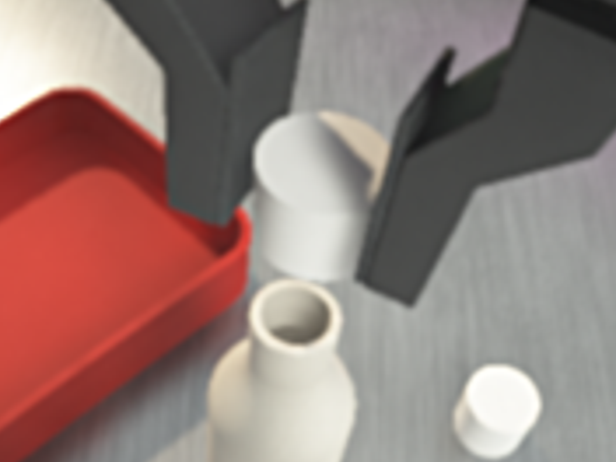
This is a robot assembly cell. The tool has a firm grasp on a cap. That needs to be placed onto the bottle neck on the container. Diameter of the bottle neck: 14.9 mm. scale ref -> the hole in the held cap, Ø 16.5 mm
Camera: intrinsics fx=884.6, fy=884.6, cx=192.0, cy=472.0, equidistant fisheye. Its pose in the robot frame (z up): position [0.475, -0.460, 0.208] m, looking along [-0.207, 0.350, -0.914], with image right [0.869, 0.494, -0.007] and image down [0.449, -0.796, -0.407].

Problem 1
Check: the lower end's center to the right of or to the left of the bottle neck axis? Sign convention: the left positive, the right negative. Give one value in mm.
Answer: -0.9

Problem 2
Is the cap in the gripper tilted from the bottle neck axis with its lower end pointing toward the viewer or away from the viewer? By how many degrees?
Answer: 2° away

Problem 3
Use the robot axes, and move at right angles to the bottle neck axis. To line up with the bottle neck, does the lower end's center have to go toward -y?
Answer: Yes

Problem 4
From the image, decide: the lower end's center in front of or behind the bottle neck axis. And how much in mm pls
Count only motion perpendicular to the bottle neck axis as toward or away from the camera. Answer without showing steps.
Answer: 3.4 mm behind

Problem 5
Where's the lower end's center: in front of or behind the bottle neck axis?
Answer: Behind

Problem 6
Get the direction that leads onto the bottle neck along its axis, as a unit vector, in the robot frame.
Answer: [0.00, 0.00, -1.00]

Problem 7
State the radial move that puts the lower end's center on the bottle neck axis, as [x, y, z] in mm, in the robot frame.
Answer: [0.2, -3.6, 0.0]
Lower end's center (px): (316,229)
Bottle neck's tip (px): (296,315)
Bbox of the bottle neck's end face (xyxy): [250, 279, 340, 353]
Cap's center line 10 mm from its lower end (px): (322,186)
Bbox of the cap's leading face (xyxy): [251, 181, 380, 282]
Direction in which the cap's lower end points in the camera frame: [0.03, 0.38, 0.93]
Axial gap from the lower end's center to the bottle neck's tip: 18.4 mm
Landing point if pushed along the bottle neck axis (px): (304,299)
